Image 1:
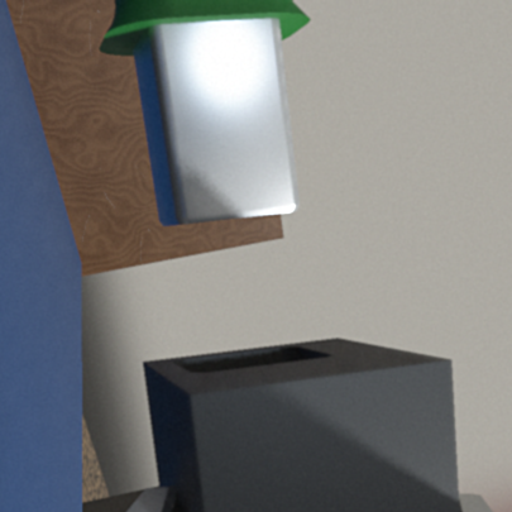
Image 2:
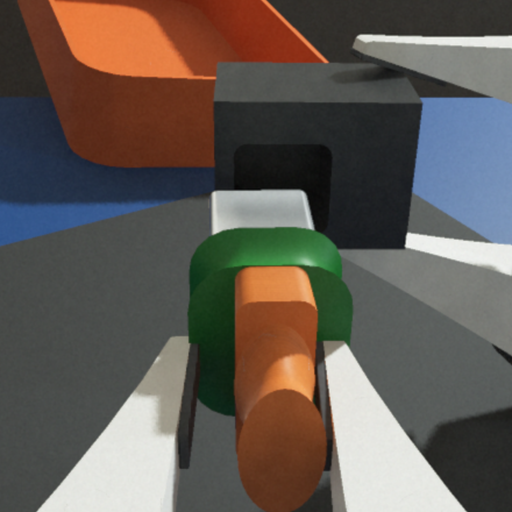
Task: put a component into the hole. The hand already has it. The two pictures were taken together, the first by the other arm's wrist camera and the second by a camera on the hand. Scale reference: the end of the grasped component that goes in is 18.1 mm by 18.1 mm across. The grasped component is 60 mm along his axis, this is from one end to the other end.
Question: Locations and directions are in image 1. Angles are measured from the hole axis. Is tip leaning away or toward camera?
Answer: away
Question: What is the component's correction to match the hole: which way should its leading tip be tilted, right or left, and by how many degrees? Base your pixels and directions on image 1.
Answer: Left, 2 degrees
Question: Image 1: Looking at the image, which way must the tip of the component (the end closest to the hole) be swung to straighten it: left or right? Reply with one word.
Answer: left
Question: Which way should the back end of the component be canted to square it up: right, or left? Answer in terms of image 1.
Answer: It should be canted right.
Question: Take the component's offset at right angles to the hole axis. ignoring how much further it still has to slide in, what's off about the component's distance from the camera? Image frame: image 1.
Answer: it's too far
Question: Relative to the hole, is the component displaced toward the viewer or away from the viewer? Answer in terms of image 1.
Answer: Away from the viewer
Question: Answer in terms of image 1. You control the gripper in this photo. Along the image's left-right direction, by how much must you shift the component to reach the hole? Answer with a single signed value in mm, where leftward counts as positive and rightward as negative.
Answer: -1 mm
